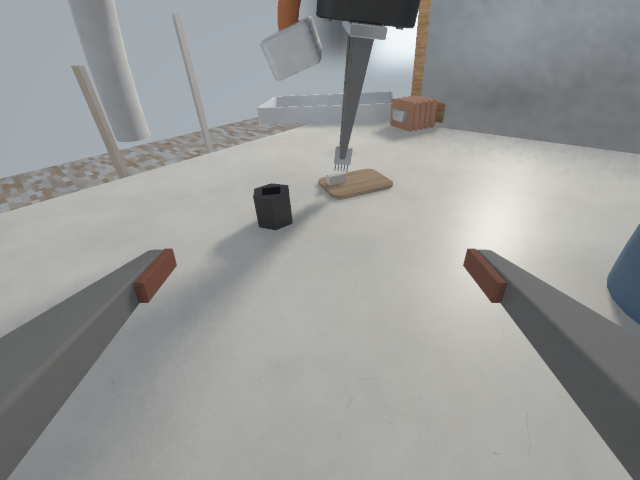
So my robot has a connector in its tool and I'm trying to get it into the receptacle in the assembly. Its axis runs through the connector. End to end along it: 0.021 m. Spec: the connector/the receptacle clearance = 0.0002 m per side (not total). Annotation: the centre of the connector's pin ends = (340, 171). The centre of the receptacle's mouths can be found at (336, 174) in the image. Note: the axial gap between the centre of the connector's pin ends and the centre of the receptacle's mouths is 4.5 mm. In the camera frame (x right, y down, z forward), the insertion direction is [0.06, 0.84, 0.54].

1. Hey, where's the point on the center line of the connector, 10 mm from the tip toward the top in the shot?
(342, 160)
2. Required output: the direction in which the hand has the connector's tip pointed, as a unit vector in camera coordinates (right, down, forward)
[-0.10, 0.79, 0.61]
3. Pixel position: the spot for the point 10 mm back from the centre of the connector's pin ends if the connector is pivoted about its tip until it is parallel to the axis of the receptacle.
(340, 159)
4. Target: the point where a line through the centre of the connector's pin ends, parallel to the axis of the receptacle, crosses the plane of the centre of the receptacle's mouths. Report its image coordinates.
(340, 176)
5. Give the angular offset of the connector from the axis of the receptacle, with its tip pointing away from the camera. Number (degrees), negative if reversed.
4.2
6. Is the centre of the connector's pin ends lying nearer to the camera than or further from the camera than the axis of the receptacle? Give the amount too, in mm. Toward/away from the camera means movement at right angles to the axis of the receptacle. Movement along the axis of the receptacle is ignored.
Unclear from this view: somewhere between 13 mm nearer and 2 mm nearer. A closer look or another angle would help.
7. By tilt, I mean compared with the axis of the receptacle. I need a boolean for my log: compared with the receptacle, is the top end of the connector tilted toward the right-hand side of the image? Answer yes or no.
yes
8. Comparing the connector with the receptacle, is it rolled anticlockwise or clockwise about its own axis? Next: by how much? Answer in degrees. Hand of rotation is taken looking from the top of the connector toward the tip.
Unclear from this view: probably between 51.0 degrees clockwise and 16.0 degrees clockwise. I'd look again from closer, or from another side.
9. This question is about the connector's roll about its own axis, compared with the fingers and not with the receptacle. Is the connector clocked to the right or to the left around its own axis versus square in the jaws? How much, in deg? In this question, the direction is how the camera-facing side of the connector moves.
Unclear from this view: somewhere between 20.0 degrees left and 16.0 degrees right. I'd look again from closer, or from another side.
